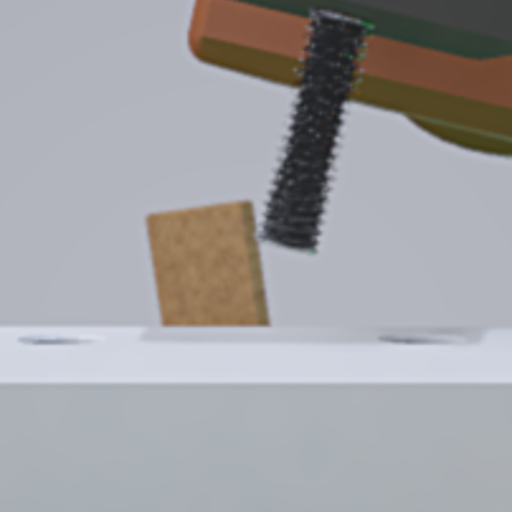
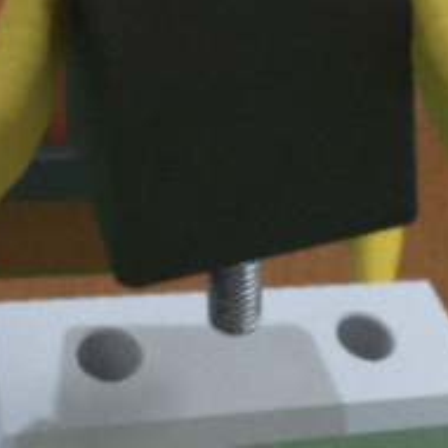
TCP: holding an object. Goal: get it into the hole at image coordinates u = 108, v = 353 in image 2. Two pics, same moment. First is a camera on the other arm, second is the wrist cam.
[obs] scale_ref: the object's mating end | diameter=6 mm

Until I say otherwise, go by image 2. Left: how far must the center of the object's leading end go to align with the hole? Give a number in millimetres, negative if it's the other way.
+12
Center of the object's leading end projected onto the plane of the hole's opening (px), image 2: (218, 371)
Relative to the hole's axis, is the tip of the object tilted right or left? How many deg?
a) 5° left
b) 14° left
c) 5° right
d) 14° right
d
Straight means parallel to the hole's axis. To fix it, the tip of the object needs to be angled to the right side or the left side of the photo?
It needs to be angled to the left side.
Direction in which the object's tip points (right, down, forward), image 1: [-0.23, 0.95, 0.22]
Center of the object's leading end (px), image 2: (234, 317)
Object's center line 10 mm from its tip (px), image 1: (313, 134)
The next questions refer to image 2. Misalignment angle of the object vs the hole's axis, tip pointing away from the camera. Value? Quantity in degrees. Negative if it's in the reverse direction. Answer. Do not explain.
+2
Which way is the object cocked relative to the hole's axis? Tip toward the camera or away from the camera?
Away
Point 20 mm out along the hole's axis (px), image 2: (143, 207)
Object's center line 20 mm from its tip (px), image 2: (230, 163)
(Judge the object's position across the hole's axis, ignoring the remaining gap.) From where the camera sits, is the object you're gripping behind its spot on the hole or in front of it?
Behind
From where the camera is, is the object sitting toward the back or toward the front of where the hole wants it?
back
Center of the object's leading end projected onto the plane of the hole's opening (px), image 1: (285, 334)
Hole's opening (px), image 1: (422, 339)
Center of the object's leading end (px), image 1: (285, 246)
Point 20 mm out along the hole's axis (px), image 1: (427, 103)
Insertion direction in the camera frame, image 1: [0.00, 0.99, 0.16]
